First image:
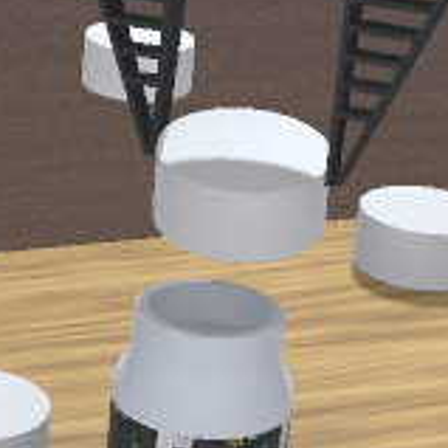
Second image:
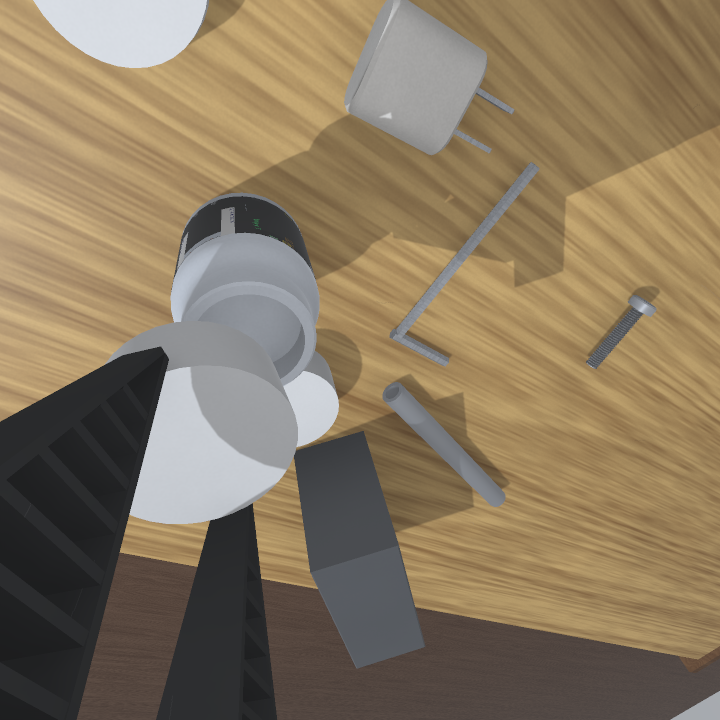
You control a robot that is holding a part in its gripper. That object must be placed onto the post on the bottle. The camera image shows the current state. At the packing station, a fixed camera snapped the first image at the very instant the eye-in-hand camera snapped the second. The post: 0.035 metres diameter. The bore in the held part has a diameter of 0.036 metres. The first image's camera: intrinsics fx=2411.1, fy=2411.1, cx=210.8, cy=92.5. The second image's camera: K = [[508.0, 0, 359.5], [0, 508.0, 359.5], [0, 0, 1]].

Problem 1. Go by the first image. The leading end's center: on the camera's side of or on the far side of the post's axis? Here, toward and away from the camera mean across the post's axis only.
far side

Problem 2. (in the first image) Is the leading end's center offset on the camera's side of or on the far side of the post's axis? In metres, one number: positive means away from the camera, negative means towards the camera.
+0.013
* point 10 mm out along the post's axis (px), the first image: (214, 268)
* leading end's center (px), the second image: (192, 399)
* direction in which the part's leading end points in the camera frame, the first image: [-0.06, 0.89, 0.46]
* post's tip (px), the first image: (210, 308)
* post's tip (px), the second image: (249, 343)
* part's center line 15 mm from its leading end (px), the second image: (198, 440)
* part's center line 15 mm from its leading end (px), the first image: (243, 162)
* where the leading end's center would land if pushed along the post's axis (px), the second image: (196, 356)

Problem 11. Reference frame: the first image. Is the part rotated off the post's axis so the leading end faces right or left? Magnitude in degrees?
right, 1.3°
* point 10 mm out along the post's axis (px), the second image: (251, 366)
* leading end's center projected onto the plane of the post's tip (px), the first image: (232, 287)

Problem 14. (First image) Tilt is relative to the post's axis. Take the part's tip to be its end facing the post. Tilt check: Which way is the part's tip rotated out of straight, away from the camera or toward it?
The tip is rotated 9.0° away from the camera.

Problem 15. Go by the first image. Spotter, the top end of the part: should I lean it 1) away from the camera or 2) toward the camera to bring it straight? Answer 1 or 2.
1
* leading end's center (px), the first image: (239, 218)
